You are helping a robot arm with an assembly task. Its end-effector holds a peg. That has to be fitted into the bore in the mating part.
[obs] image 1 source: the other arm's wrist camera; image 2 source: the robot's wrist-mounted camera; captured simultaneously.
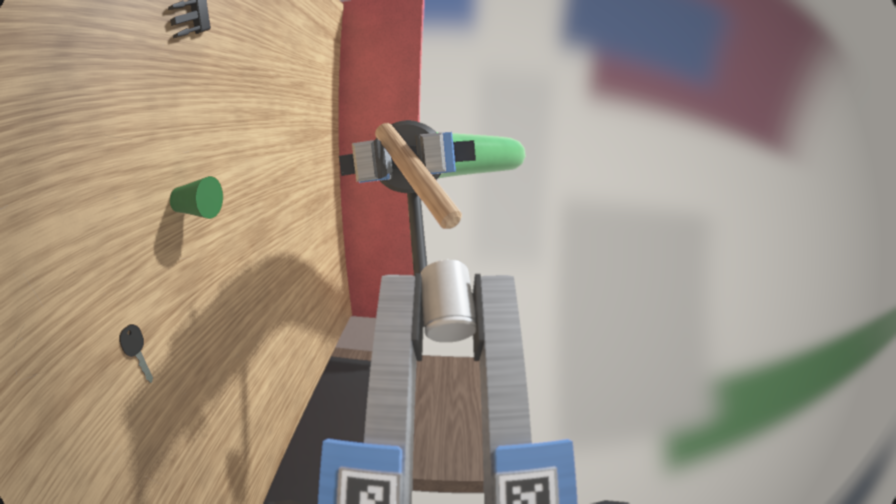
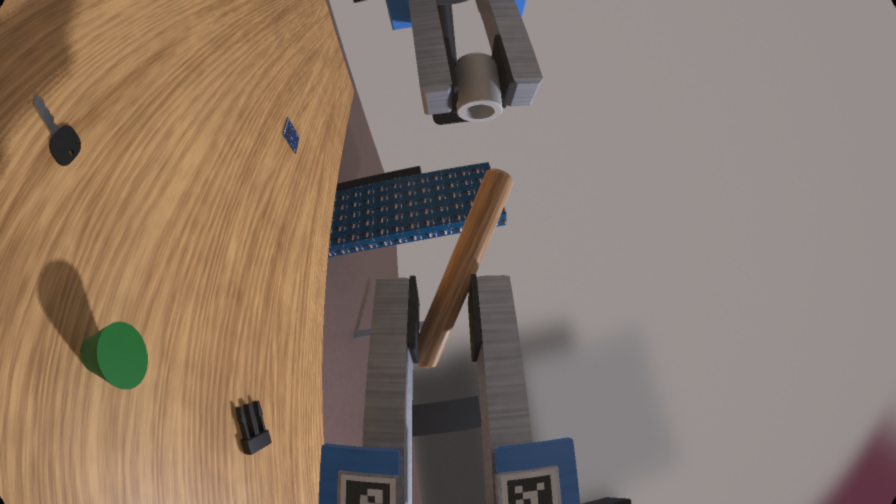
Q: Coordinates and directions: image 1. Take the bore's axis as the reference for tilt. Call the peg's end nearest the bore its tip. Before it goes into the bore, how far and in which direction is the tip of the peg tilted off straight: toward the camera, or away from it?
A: 9° away from the camera
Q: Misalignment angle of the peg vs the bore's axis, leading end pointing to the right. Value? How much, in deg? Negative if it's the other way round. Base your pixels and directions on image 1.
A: 24
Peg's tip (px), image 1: (453,222)
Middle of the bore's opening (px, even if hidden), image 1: (444,273)
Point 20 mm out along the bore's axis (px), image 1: (439,235)
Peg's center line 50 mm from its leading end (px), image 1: (405,158)
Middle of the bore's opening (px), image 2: (479,112)
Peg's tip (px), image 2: (501,172)
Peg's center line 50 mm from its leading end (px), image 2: (451,292)
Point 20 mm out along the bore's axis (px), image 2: (483,156)
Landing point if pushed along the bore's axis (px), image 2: (496,111)
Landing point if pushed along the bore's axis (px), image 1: (461,272)
